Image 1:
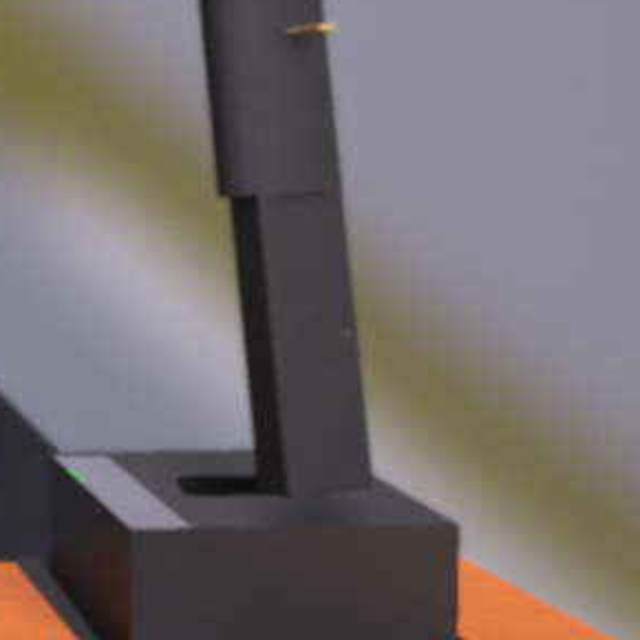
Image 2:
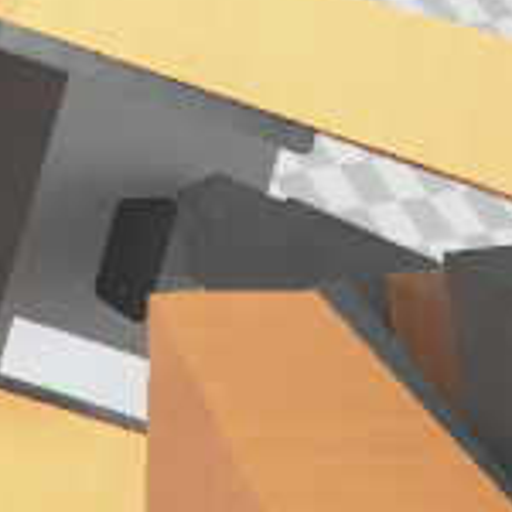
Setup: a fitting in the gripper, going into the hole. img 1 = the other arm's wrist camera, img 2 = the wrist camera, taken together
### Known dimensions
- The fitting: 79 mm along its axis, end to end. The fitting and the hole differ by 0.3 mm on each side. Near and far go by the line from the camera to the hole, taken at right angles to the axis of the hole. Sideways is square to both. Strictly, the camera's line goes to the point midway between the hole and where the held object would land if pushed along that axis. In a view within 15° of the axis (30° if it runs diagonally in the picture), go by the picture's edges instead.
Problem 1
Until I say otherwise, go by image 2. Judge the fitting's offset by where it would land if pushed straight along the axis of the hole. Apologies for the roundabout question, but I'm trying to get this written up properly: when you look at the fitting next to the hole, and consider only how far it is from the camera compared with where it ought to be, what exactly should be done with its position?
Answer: Move it closer to the camera

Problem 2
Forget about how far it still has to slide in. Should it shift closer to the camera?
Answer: Yes

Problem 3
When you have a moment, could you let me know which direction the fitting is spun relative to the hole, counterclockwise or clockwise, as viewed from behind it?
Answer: Counterclockwise

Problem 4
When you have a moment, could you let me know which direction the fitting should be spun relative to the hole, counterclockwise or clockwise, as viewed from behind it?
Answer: Clockwise

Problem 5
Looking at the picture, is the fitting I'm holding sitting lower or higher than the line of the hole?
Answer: higher

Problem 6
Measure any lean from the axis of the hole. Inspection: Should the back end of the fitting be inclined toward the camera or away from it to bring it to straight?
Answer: The back end should be inclined 10° away from the camera.

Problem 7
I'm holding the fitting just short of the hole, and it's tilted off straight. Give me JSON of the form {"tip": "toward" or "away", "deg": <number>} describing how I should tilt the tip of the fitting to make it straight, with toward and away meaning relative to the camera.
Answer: {"tip": "toward", "deg": 10}

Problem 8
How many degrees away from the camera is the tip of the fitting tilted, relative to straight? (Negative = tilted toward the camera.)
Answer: 10°
